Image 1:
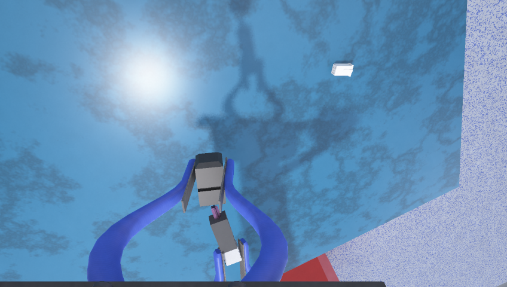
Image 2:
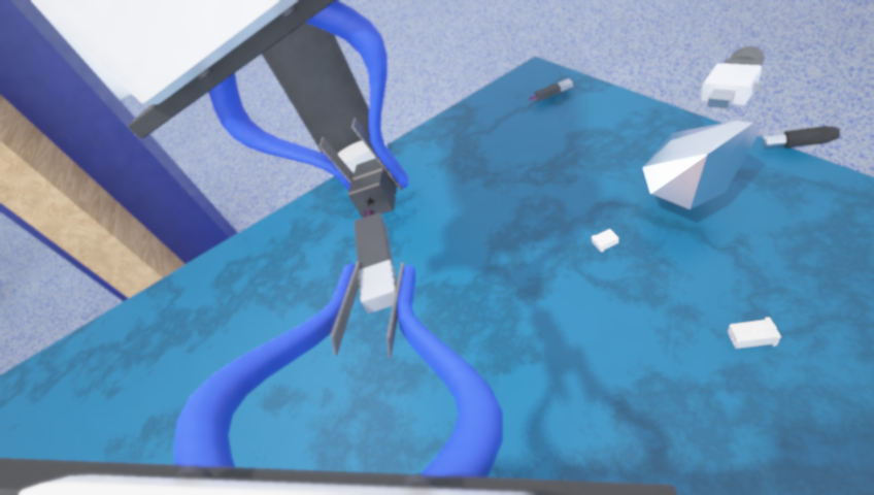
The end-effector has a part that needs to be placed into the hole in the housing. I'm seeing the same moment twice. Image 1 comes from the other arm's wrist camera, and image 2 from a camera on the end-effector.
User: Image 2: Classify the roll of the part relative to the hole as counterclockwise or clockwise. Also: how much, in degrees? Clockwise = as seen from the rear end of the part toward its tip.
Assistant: Unclear from this view: somewhere between 11.0° clockwise and 18.0° counterclockwise. A closer look or another angle would help.
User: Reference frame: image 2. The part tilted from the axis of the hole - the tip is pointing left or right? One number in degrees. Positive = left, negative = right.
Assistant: 10.6
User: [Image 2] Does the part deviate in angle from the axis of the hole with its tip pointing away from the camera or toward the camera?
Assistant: Away
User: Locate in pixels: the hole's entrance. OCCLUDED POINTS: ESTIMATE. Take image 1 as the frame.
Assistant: [212, 197]
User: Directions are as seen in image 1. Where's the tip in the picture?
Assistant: [213, 206]
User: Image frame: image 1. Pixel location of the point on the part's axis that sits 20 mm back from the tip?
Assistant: [223, 231]
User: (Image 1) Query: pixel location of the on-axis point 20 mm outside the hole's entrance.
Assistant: [215, 226]
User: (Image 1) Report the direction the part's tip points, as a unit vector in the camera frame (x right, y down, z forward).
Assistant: [-0.19, -0.83, -0.52]
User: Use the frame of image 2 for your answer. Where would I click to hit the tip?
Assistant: [368, 211]
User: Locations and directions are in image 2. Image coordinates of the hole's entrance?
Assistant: [370, 202]
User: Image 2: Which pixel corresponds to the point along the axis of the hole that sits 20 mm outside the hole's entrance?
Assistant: [363, 235]
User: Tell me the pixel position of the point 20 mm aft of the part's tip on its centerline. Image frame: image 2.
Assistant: [373, 245]
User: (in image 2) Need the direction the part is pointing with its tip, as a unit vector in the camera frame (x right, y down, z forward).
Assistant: [-0.19, -0.60, 0.77]
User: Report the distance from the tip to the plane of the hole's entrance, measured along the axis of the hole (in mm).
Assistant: 5.9 mm
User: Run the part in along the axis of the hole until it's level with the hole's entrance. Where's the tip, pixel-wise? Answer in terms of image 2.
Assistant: [370, 202]
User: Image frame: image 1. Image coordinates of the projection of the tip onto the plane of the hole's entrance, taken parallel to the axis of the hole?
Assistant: [212, 197]
